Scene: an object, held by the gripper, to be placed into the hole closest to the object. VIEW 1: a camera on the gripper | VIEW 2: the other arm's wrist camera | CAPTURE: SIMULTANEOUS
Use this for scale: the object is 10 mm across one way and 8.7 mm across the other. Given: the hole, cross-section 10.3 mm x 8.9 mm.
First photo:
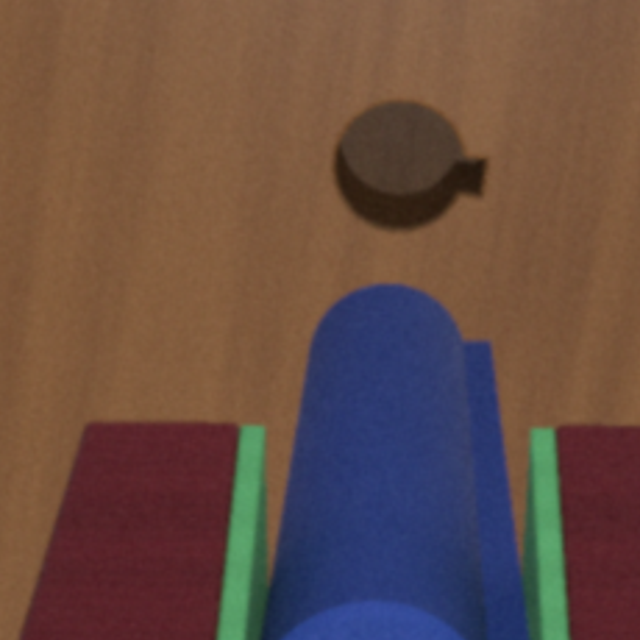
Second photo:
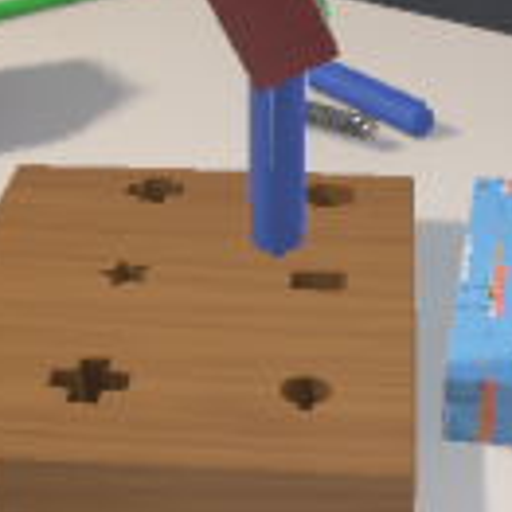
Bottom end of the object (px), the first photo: (387, 358)
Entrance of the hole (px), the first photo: (399, 165)
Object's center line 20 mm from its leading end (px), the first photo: (381, 487)
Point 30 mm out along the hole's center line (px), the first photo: (396, 278)
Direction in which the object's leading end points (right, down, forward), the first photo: [-0.05, -0.08, 1.00]
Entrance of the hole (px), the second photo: (306, 389)
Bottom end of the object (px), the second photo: (276, 241)
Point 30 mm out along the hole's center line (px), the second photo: (308, 232)
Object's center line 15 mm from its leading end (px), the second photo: (276, 155)
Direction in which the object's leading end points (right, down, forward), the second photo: [-0.02, 0.87, 0.50]
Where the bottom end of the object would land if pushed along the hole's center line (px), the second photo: (277, 388)
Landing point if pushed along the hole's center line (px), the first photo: (392, 236)
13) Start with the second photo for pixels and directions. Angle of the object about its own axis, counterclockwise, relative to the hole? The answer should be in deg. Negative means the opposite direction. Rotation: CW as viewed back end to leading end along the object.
8
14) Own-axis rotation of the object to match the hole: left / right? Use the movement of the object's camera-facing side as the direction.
Left
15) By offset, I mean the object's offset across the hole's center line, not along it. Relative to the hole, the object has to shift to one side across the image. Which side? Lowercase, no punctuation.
right
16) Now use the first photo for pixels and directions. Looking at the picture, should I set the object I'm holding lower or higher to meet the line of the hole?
higher
